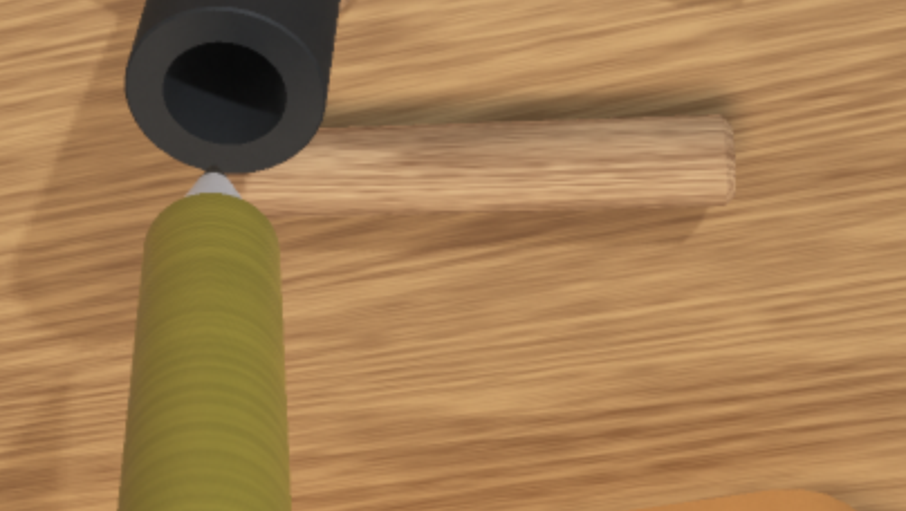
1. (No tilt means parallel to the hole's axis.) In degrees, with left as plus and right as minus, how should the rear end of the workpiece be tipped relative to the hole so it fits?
+4°

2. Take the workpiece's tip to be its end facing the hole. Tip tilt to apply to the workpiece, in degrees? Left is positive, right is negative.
-4°

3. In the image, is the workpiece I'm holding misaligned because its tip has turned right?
No

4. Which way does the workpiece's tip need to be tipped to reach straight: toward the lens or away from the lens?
Toward the lens, by 13°.

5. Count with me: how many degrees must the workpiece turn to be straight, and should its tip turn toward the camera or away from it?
13 degrees, toward the camera.

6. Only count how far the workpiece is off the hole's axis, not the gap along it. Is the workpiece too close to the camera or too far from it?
Too far
